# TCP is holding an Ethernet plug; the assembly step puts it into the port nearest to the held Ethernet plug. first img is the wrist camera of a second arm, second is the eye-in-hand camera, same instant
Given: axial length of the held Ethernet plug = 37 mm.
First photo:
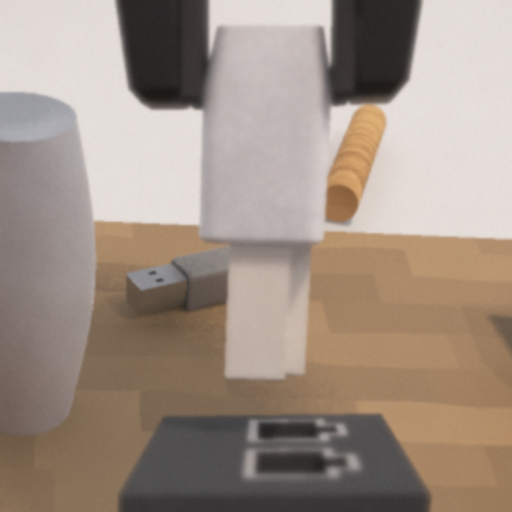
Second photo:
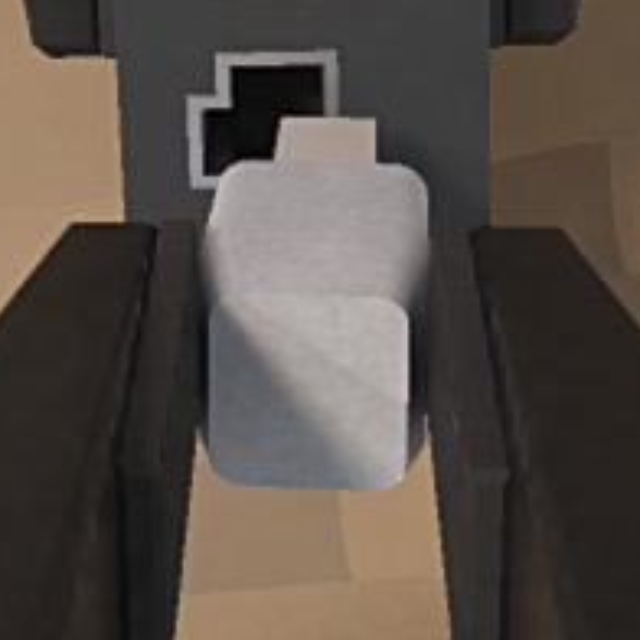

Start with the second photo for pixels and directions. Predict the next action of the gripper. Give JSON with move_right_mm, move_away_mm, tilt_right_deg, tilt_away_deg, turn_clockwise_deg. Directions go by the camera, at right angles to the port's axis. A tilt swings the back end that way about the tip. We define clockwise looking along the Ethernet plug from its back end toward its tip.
{"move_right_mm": -3.5, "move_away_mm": -1.7, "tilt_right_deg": 3, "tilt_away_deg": 5, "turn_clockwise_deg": -2}
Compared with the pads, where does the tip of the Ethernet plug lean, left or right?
right
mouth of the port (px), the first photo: [287, 430]
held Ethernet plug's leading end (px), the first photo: [256, 369]
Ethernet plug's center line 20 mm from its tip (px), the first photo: [264, 193]
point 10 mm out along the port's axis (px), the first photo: [287, 344]
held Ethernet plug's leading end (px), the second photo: [328, 195]
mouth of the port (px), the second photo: [278, 140]
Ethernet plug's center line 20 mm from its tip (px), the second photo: [318, 289]
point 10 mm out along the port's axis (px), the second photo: [278, 191]
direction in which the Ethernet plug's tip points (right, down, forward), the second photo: [0.15, -0.24, 0.96]
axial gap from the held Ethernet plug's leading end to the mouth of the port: 6.9 mm
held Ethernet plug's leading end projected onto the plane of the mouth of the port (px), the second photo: [326, 160]
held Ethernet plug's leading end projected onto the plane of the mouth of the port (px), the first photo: [257, 428]
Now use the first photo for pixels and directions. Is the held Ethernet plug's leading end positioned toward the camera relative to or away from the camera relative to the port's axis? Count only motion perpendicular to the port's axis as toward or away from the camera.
away
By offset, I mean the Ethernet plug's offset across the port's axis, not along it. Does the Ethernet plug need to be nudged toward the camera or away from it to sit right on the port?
Toward it
